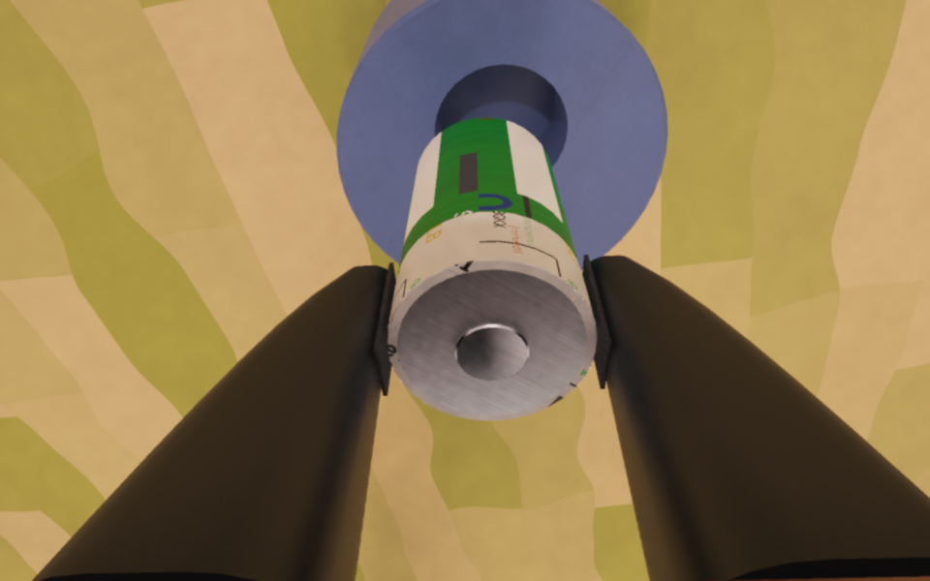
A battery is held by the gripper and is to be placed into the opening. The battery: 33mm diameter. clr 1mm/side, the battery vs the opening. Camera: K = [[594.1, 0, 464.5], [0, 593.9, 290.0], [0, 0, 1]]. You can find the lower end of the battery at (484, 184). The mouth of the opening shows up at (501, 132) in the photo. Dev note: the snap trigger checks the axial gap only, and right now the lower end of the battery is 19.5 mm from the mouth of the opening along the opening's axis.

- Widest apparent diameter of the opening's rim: 134 px
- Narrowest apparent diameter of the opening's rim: 126 px
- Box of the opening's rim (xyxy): [434, 64, 567, 192]
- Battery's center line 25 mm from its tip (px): (486, 235)
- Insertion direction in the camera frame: [-0.03, -0.59, 0.80]
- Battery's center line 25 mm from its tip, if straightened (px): (490, 238)
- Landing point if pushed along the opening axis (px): (480, 151)

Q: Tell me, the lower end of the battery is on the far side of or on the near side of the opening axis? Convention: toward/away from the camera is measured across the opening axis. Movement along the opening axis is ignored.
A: Far side

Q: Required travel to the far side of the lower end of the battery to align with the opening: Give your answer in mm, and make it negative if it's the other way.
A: -4.0

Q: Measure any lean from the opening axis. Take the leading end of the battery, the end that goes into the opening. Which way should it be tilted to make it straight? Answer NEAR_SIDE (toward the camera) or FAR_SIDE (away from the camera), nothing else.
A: NEAR_SIDE

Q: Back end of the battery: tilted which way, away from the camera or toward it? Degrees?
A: Toward the camera, 2°

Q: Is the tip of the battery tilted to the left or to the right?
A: The tip is tilted to the right.
